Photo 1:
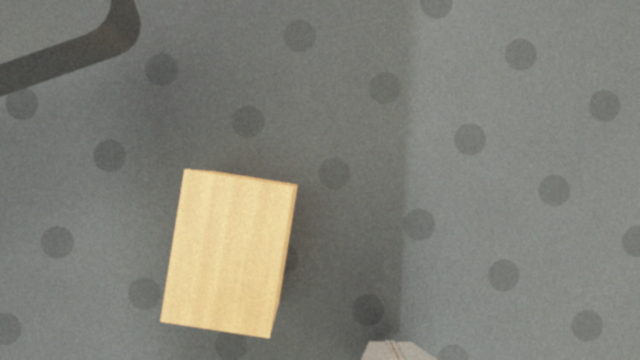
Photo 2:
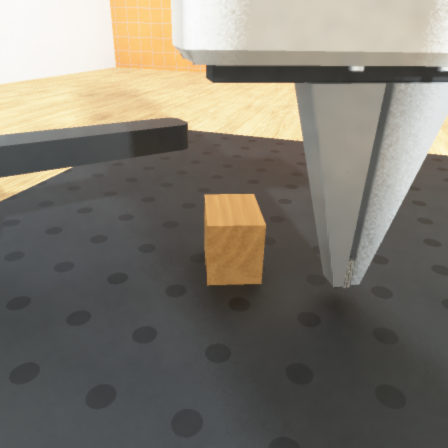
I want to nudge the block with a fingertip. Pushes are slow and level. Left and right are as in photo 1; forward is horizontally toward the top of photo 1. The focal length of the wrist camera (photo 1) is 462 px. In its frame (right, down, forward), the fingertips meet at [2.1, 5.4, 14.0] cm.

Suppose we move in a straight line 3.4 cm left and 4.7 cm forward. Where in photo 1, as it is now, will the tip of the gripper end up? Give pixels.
[277, 204]

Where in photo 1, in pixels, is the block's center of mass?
[237, 244]

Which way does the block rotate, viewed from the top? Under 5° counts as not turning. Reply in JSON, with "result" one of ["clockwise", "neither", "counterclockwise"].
{"result": "counterclockwise"}
